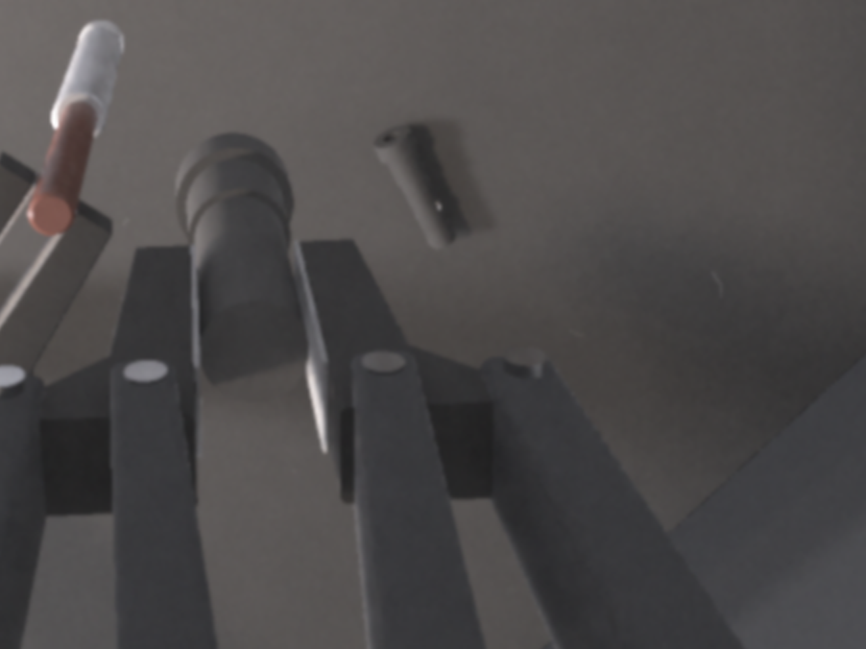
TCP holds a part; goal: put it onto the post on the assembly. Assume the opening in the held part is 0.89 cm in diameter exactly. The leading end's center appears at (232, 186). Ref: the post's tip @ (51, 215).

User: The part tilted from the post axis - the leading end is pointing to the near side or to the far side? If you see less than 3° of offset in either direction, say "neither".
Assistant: neither

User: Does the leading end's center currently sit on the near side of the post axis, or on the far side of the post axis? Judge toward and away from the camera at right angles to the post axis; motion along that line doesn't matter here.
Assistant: near side

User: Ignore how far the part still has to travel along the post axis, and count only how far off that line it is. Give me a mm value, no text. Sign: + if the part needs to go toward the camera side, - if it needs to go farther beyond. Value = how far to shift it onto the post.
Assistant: -10.4
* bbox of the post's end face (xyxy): [31, 196, 70, 233]
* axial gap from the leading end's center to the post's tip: 6.1 mm
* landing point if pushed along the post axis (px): (231, 175)
